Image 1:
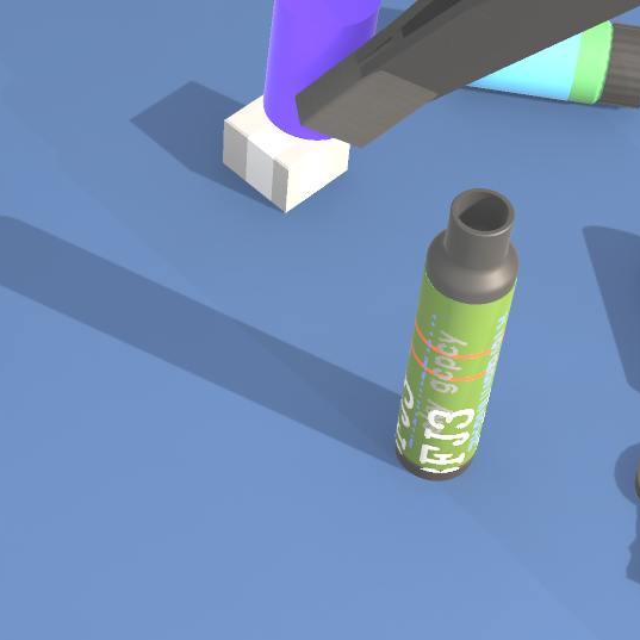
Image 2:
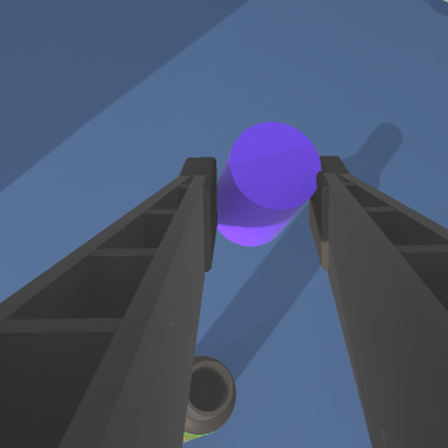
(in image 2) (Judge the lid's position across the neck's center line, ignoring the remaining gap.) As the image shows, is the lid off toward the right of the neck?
Yes
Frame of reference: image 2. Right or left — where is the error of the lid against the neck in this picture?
Right
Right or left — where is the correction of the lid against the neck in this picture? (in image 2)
Left
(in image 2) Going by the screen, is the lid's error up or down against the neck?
The error is up on the screen.
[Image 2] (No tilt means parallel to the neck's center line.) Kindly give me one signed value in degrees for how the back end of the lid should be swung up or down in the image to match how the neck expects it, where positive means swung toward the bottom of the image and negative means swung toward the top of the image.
-2.7°
